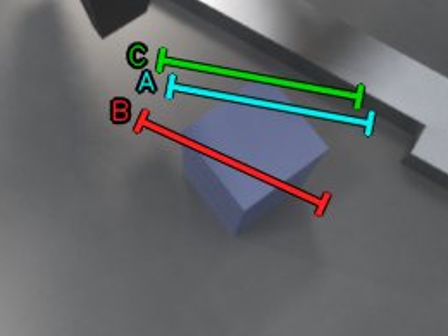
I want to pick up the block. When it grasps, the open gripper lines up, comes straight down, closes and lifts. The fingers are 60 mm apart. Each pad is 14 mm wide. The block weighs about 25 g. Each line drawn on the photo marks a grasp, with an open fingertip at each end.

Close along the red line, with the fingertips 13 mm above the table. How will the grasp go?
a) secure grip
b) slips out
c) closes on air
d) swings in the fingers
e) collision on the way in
a
